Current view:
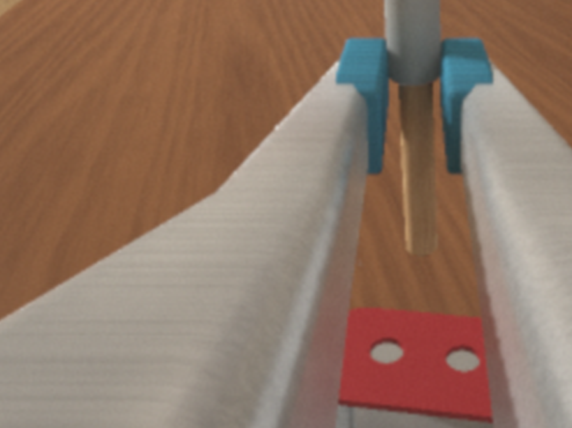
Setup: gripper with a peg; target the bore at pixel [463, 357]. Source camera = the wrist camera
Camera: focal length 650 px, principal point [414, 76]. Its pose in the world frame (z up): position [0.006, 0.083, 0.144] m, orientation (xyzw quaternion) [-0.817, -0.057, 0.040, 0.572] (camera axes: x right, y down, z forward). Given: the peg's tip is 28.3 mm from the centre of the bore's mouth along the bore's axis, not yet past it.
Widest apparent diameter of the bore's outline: 35 px
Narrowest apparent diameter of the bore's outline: 26 px
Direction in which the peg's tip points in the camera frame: [0.04, 0.94, 0.34]
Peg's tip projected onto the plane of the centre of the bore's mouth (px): [421, 363]
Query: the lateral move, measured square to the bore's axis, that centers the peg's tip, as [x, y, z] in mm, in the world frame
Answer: [8.6, 2.9, 0.0]
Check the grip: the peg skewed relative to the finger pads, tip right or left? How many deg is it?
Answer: Right, 2°
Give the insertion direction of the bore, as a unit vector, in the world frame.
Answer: [0.00, 0.00, -1.00]
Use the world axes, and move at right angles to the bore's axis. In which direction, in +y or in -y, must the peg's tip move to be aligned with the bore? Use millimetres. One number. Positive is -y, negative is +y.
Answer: -3
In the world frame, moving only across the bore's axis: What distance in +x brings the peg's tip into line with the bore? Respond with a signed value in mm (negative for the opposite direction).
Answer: 9
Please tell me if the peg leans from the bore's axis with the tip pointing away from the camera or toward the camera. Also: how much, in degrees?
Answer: 0°
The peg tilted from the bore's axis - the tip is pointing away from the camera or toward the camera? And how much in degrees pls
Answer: 0°
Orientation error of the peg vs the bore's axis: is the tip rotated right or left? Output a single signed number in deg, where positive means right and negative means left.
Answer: 2
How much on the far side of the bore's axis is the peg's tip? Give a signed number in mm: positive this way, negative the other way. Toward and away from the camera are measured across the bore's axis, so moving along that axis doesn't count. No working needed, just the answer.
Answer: -2
